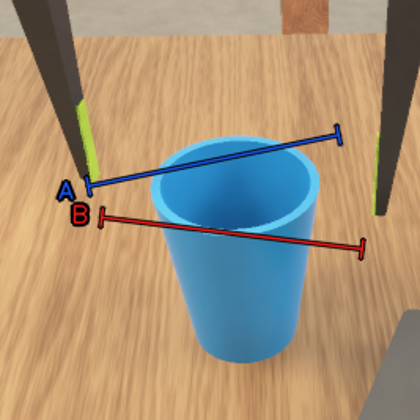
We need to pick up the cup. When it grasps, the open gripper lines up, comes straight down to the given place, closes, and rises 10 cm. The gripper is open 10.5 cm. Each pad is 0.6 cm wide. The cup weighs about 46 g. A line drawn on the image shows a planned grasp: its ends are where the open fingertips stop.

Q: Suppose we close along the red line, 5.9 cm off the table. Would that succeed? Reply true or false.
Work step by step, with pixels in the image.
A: Open fingertips: [101, 217] and [362, 249]
Way in: clear.
The fingers overlap it by 2.0 cm from their tips.
Width at the pads: 6.1 cm
Once gripped, the pads press on it about 10° from head-on.
Weight: about 46 g
Center of mass: [241, 261], 0.8 cm horizontally from the middle of where it's gripped
The pads can hold that.
Answer: true
